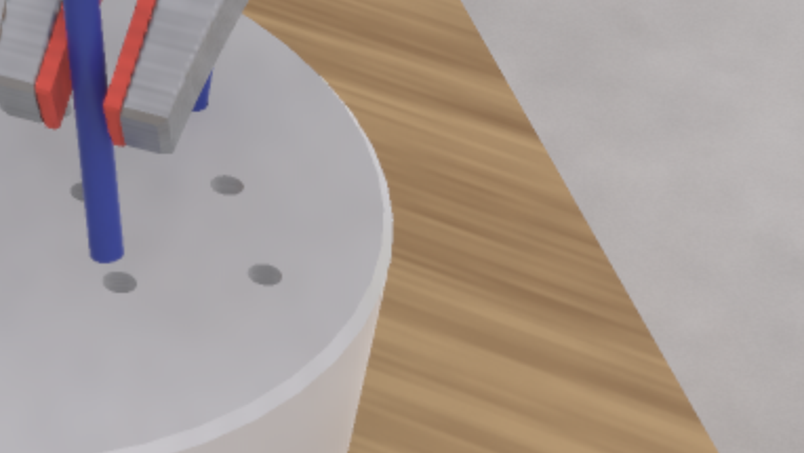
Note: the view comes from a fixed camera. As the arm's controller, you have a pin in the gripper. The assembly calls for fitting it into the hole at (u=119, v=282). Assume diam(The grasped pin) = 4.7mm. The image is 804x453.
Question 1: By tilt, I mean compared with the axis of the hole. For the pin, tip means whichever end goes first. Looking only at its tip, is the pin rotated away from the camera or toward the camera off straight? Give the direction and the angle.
Toward the camera, 2°
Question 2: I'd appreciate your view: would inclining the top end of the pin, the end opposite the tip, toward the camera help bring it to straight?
Yes
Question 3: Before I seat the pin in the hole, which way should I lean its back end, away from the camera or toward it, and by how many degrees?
Toward the camera, by 2 degrees.
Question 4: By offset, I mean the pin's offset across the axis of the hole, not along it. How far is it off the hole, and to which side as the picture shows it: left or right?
2 mm to the left
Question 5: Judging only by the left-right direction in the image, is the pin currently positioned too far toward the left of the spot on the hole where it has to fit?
Yes
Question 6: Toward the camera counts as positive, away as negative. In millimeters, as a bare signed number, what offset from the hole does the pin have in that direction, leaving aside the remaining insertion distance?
8
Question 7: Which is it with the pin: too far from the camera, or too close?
Too close to the camera, 8 mm.
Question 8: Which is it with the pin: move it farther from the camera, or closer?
Move it farther from the camera, 8 mm.
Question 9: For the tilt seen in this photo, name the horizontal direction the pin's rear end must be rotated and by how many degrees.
Right, 12°
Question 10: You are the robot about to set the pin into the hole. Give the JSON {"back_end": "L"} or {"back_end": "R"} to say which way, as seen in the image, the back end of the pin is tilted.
{"back_end": "L"}
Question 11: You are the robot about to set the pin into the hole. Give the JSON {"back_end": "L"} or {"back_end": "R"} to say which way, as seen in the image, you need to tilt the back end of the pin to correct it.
{"back_end": "R"}
